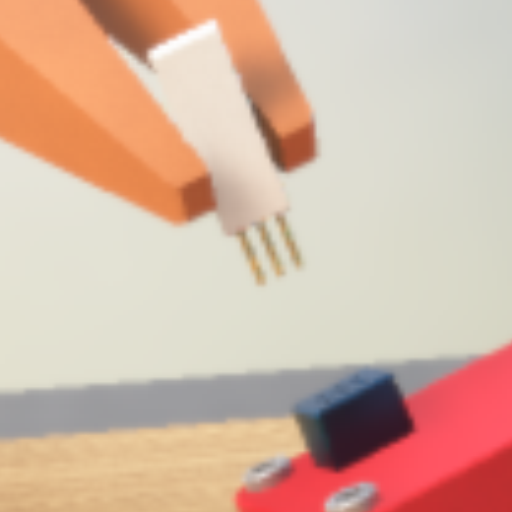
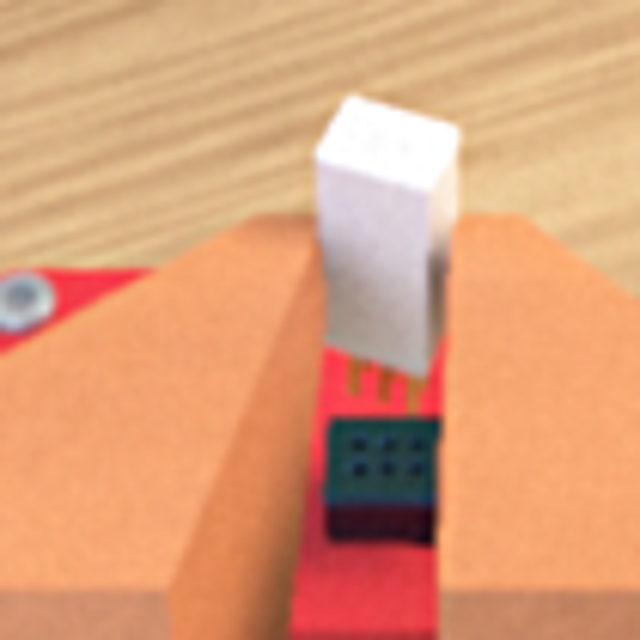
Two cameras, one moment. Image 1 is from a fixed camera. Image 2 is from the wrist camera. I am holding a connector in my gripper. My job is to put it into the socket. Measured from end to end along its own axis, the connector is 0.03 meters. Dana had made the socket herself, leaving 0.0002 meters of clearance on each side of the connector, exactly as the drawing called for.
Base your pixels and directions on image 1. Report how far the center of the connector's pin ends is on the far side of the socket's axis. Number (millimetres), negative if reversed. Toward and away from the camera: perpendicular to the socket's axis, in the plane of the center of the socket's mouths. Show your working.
Image 1: tip at (280, 273), socket at (340, 389)
Image 2: tip at (388, 387), socket at (388, 455)
Let g be the gap along the axis, d the offset away from image 1's camera, and s the offset to the right in image 1
s ≈ -1.4 mm
In image 1 it looks 16.0 mm out along the axis: 0.97 g + 0.23 d = 16.0
In image 2 it looks 5.5 mm out along the axis: 0.52 g - 0.8 d + 0.31 s = 5.5
Solving: g = 15.8 mm, d = 2.9 mm
=> 2.9
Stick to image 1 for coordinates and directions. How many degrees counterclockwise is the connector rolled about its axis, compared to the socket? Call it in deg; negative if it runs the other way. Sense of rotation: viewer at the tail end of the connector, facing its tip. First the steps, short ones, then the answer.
Across its tip, its midline runs from (259, 282) to (302, 263)
Matched to the socket, that would run from (260, 284) to (300, 262)
So it's rolled about 20° clockwise
=> -20
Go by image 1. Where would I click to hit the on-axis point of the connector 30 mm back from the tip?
(182, 40)
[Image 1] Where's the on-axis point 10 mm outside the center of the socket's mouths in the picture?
(310, 315)
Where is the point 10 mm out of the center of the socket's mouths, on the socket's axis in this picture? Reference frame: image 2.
(385, 394)
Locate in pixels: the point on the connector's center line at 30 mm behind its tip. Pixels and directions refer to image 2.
(388, 142)
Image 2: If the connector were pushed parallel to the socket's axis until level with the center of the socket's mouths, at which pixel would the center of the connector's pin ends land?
(392, 486)
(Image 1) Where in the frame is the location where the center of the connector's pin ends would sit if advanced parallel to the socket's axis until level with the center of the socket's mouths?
(328, 389)
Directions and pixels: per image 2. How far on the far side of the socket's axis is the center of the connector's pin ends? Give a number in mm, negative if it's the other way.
-3.2
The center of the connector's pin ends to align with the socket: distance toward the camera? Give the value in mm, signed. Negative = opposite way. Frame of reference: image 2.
-3.2
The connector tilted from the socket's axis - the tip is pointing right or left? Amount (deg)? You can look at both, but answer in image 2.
left, 1°
